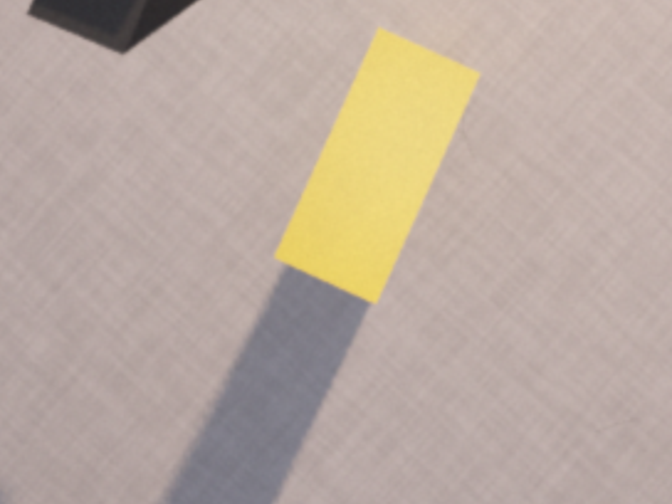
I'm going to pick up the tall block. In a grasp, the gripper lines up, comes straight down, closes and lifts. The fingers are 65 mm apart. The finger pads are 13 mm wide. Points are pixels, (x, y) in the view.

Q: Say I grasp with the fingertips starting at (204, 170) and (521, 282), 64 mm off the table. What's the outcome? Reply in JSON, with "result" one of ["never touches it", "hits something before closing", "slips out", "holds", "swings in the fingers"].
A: {"result": "holds"}
